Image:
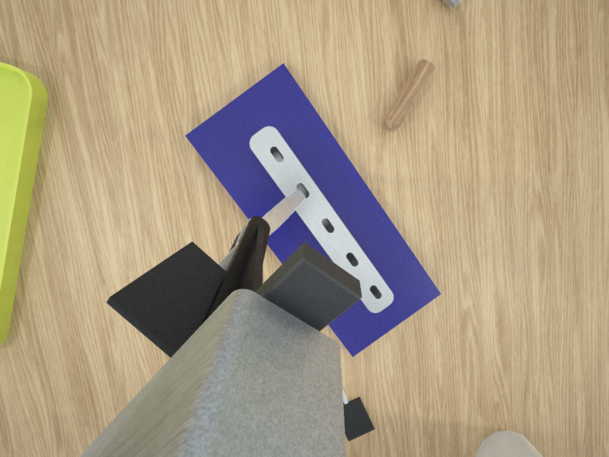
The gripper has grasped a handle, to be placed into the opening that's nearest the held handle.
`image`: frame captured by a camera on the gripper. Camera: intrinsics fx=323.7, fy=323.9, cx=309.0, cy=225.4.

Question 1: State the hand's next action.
Tilt the handle's tail end 17.7° right and 13.2° toward the top of the picture, pivoting on its leading end. Twist it 12.4° clockwise, as seen from its tail end. Shift the handle 2.4 mm right and 1.6 mm toward the top of the picture. Then slide it straight in.

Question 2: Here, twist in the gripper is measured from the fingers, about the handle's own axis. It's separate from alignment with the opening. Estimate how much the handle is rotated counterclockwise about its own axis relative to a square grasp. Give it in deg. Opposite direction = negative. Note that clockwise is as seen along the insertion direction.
0.0

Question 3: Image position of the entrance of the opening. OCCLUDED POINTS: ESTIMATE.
[302, 190]

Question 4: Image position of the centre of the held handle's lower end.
[301, 193]

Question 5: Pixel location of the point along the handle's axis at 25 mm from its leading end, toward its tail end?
[290, 203]

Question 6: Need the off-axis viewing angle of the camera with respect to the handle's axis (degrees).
21.4

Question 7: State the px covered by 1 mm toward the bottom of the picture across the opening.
1.3

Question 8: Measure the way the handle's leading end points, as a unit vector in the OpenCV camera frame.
[0.24, -0.34, 0.91]

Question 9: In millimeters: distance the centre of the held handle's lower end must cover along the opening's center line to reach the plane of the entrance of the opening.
Can't tell exactly when looking along the axis: roughly 6 to 32 mm. A side view would help.

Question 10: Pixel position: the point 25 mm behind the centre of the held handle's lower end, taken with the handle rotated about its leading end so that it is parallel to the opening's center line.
[302, 194]

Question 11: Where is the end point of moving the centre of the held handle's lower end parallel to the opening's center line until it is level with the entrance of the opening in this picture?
[299, 192]
